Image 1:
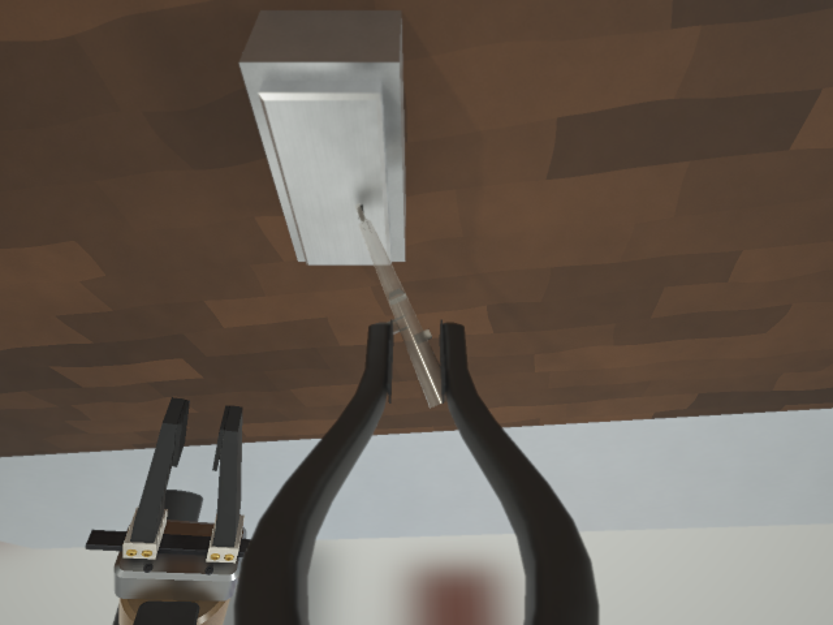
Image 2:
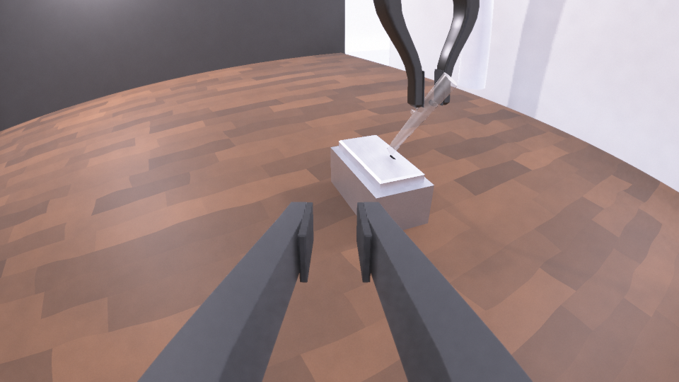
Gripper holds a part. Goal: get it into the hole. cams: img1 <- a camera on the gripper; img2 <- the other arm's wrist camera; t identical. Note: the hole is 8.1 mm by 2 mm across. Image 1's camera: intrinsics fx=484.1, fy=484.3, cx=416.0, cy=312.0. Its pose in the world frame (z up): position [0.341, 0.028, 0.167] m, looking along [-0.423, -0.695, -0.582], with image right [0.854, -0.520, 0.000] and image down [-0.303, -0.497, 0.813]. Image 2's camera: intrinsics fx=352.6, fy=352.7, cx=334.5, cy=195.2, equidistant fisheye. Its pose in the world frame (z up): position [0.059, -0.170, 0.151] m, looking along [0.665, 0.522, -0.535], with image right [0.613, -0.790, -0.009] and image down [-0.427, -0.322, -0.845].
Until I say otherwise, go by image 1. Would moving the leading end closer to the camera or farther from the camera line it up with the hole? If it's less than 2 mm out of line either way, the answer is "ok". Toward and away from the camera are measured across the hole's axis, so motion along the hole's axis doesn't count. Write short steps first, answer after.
Image 1: leading end at (358, 208), hole at (360, 213)
Image 2: leading end at (389, 151), hole at (392, 157)
Let g be the gap along the axis, d the offset away from image 1's camera, and s the offset to the right in image 1
s ≈ -1.1 mm
In image 1 it looks -1.6 mm out along the axis: 0.69 g + 0.73 d = -1.6
In image 2 it looks 4.1 mm out along the axis: 0.9 g - 0.4 d + 0.16 s = 4.1
Solving: g = 2.7 mm, d = -4.7 mm
Answer: Farther
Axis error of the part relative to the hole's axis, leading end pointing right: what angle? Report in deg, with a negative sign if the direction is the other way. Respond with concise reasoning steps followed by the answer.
Leading end at (358, 208)
50 mm back along its center line: (416, 342)
If it were straight, that would be at (345, 331)
The difference has a component of 75.5 px right
At about 3.34 px/mm, that's 75.5 / 3.34 = 22.6 mm
Its rear end leans asin(22.6 / 50) = 27° that way, so its leading end points left
Answer: -27
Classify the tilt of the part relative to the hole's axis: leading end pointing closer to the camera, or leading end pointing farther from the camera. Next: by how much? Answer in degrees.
Closer, 19°
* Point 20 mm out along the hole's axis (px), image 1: (356, 256)
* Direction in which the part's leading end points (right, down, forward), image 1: [-0.40, -0.90, 0.19]
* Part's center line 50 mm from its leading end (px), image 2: (431, 101)
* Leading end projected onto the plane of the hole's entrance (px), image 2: (388, 154)
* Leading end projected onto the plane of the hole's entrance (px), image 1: (358, 203)
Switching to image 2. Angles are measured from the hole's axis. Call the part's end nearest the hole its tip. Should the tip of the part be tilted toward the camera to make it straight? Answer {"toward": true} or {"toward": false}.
{"toward": true}
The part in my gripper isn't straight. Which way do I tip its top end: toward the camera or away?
Away from the camera.
